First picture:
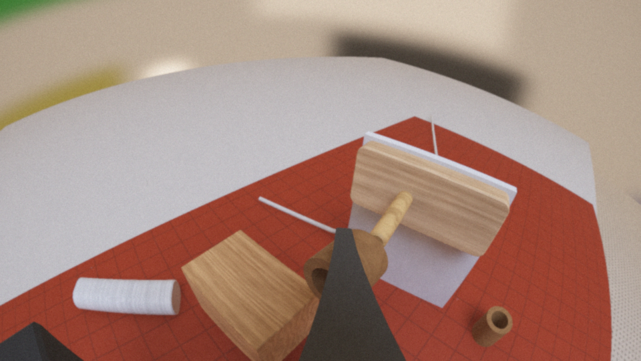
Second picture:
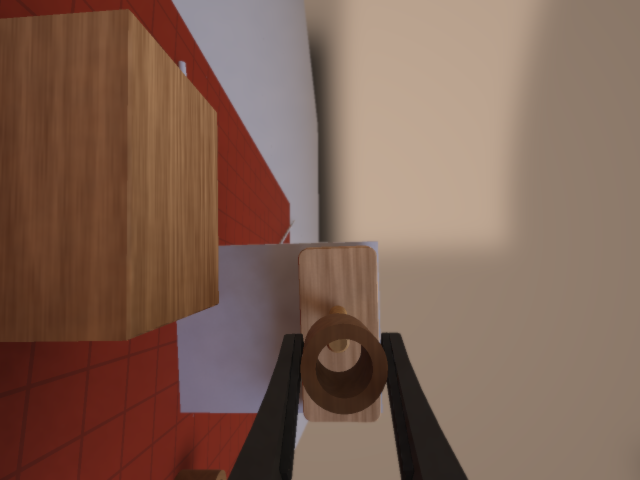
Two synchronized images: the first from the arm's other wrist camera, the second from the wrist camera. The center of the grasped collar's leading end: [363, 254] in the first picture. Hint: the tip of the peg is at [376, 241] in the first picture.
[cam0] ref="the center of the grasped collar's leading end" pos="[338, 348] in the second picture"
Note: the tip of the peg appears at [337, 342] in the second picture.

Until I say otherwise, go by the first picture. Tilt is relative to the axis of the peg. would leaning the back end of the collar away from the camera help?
yes

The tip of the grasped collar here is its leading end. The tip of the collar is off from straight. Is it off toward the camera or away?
away

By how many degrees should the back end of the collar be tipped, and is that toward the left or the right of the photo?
8°, toward the right.

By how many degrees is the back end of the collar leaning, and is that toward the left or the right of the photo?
8°, toward the left.
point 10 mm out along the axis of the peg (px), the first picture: [363, 258]
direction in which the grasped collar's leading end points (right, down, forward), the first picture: [0.65, -0.32, 0.69]
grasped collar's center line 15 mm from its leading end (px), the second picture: [342, 363]
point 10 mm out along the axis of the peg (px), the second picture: [337, 354]
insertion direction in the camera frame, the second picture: [0.06, -0.03, 1.00]
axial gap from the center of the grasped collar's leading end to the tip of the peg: 8.5 mm
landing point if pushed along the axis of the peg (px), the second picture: [338, 338]
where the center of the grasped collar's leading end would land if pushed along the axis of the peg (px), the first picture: [373, 239]
